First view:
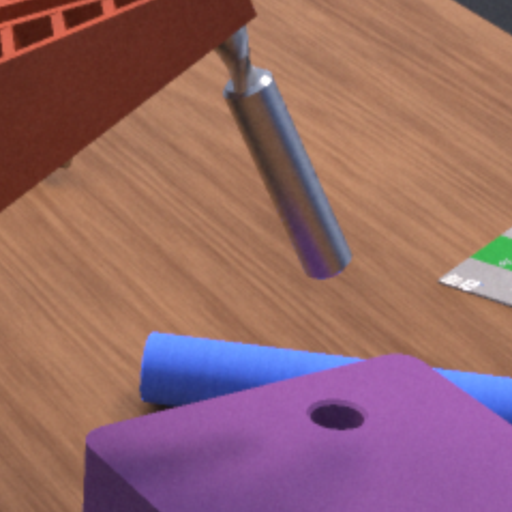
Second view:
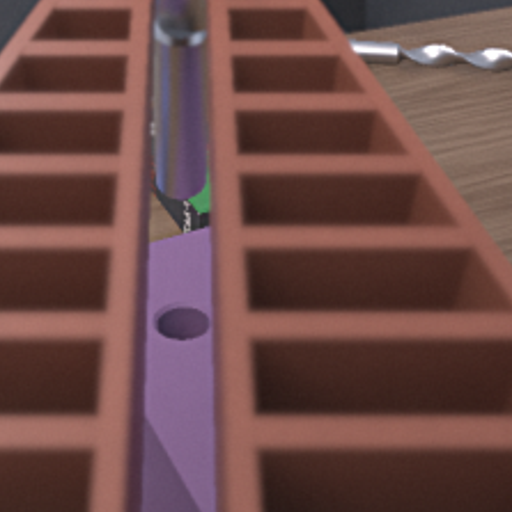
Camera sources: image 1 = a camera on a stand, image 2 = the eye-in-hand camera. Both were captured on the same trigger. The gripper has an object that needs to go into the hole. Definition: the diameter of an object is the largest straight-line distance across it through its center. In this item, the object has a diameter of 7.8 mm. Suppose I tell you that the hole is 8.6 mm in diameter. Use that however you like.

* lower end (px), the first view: (330, 267)
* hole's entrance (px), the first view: (337, 414)
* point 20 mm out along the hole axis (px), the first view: (348, 301)
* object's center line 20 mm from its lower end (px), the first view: (281, 160)
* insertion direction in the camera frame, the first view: [-0.10, 0.90, 0.42]
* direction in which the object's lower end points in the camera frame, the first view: [0.33, 0.79, 0.51]
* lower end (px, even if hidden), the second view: (181, 180)
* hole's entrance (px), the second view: (183, 320)
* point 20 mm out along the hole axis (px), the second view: (178, 206)
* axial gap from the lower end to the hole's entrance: 26.2 mm
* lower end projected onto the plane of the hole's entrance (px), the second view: (187, 333)
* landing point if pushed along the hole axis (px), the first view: (316, 416)

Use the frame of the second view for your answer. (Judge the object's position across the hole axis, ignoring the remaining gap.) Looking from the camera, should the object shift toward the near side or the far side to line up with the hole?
Far side

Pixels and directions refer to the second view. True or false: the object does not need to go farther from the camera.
False

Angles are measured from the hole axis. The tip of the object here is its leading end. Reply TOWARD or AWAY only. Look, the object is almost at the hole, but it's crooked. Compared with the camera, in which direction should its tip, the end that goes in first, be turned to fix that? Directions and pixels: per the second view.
TOWARD

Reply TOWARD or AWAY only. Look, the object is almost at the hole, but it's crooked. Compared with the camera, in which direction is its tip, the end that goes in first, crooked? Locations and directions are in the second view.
AWAY

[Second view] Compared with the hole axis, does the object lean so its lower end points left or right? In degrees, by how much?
1 deg left

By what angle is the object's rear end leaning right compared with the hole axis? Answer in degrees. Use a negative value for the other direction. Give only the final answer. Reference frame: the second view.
1
